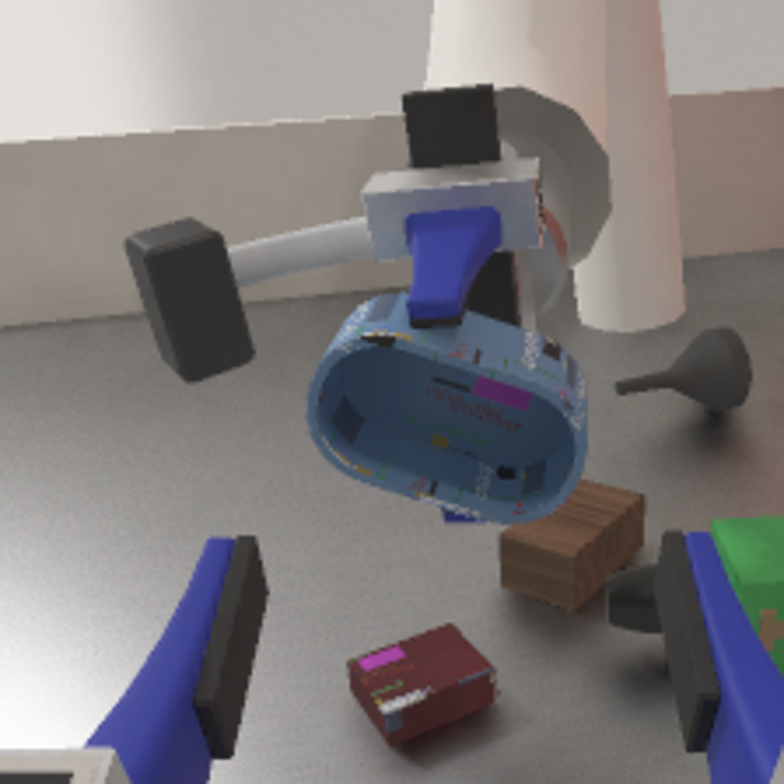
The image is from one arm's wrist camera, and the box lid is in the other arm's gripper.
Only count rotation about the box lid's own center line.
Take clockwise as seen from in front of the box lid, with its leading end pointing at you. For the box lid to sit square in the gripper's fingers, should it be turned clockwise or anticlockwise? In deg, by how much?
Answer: Anticlockwise, 24.0 degrees
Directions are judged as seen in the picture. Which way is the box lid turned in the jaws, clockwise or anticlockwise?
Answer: Clockwise
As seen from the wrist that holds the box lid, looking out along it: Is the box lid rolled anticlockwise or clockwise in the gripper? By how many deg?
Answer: Anticlockwise, 24.0 degrees
